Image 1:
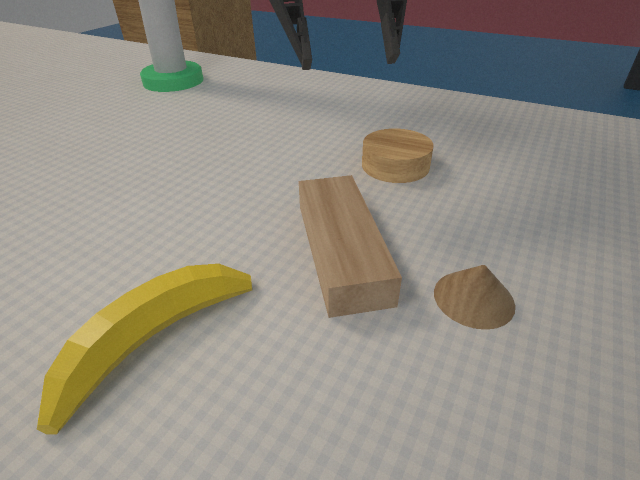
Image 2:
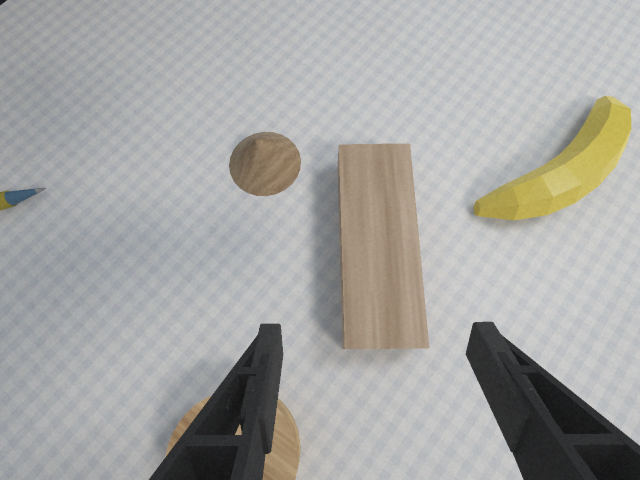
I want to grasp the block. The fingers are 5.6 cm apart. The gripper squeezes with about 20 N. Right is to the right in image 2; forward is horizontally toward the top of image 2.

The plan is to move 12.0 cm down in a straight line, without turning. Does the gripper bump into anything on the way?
Yes
